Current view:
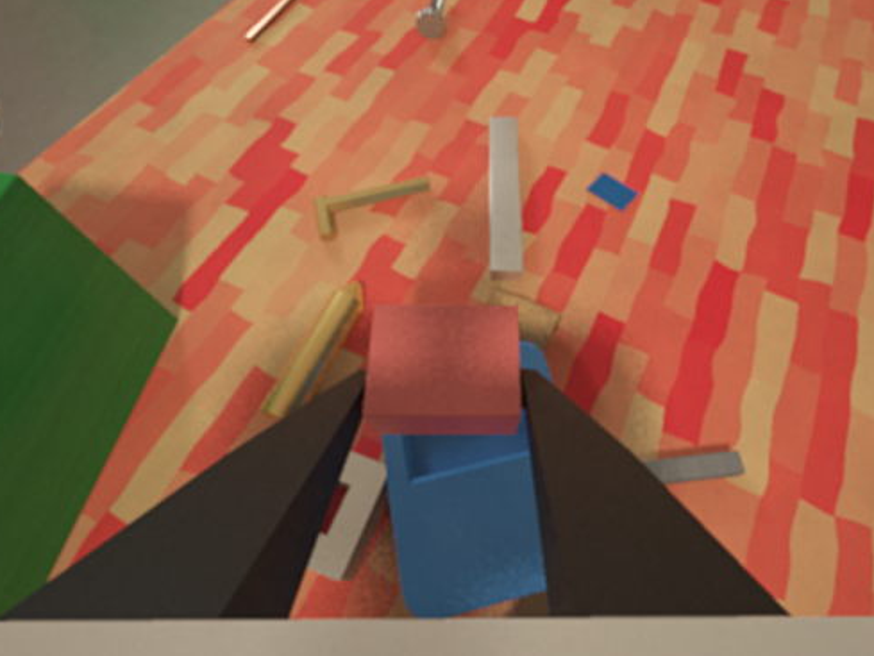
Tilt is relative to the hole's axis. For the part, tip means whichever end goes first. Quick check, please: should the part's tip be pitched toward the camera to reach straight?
Yes

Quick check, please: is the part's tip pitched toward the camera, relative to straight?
No

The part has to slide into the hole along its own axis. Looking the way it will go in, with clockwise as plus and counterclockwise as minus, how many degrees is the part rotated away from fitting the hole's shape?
+13°

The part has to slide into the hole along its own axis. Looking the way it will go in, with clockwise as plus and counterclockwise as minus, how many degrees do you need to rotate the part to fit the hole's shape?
-13°

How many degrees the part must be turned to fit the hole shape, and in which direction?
13° counterclockwise

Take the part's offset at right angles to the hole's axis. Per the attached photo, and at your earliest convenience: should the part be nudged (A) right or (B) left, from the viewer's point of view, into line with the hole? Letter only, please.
A
